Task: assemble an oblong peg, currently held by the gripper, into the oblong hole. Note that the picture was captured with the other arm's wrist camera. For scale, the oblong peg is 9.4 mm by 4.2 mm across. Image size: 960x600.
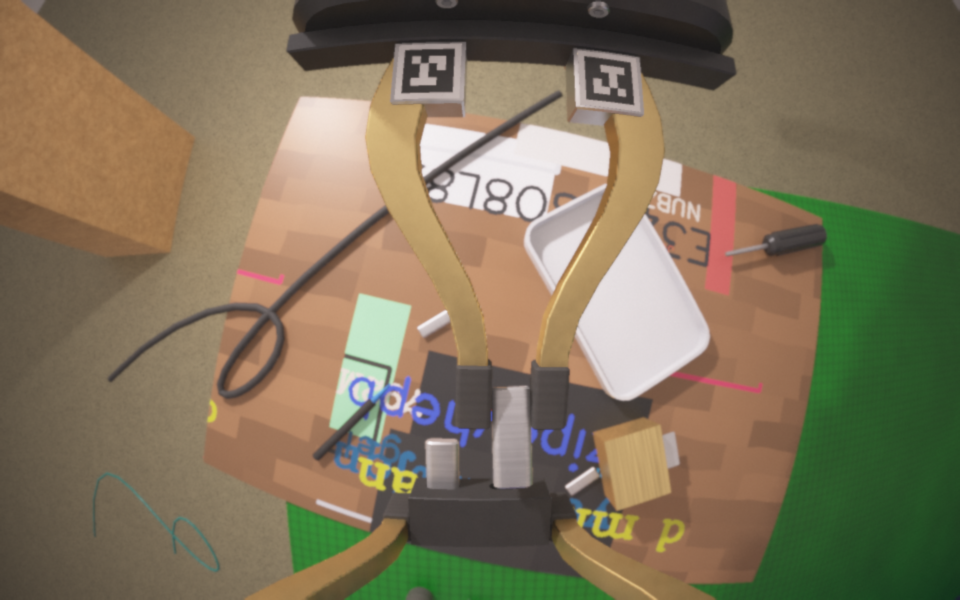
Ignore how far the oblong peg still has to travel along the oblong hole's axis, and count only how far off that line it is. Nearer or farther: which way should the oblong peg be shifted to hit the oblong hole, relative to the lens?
Farther
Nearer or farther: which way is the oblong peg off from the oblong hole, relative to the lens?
Nearer
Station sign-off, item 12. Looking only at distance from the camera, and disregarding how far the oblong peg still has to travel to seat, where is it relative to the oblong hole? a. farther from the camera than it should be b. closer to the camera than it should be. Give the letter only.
b
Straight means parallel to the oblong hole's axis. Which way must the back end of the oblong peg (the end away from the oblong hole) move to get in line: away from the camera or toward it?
Toward it
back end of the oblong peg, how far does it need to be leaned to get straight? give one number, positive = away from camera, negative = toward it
-7.3°
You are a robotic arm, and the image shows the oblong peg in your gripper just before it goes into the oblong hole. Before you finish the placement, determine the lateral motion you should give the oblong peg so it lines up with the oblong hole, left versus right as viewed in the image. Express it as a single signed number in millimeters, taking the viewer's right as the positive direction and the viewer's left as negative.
-1.9 mm
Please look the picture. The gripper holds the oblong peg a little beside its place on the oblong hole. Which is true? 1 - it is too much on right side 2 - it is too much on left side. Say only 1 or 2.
1
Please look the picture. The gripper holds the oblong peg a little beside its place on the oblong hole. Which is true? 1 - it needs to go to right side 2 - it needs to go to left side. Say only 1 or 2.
2
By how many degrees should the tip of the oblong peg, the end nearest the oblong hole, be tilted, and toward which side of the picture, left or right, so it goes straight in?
2.6° to the left
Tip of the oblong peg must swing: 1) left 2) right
1
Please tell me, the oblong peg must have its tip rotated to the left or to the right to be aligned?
To the left.
